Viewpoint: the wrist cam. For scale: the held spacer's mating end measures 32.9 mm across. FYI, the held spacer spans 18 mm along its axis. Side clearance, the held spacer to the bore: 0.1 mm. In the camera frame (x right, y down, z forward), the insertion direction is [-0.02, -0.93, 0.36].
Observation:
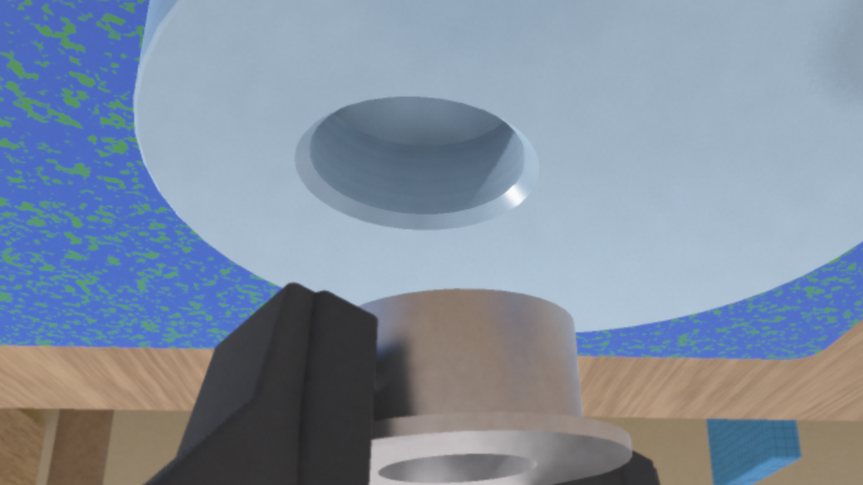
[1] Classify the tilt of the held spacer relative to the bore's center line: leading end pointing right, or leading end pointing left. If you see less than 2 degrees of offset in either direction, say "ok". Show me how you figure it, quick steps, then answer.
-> Leading end at (452, 334)
10 mm back along its center line: (455, 406)
If it were straight, that would be at (451, 405)
The difference has a component of 3.7 px right
At about 7.68 px/mm, that's 3.7 / 7.68 = 0.5 mm
Its rear end leans asin(0.5 / 10) = 3° that way, so its leading end points left
Final answer: left
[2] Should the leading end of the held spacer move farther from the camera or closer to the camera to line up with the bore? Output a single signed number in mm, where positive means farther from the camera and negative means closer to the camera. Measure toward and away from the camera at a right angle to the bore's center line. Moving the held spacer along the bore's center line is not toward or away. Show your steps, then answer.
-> Leading end at (452, 334), bore at (418, 172)
Gap along the axis ≈ 29.8 mm
Pushed straight in, it lands at (453, 146)
Its miss has a component of 26.9 px closer to the camera
Scale that way ≈ 3.71 px/mm
Offset = 26.9 / 3.71 = 7.3 mm
Final answer: 7.3
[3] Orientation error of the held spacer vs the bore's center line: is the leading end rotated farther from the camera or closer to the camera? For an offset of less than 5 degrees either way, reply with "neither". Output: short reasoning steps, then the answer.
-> Leading end at (452, 334)
10 mm back along its center line: (455, 406)
If it were straight, that would be at (451, 405)
The difference has a component of 1.0 px farther from the camera
At about 2.25 px/mm, that's 1.0 / 2.25 = 0.4 mm
Its rear end leans asin(0.4 / 10) = 2° that way, so its leading end points closer to the camera
Final answer: neither
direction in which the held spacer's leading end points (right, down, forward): [-0.06, -0.95, 0.31]
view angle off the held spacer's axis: 71 degrees
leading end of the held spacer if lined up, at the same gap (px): (414, 352)
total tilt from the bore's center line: 4 degrees
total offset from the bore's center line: 8.9 mm
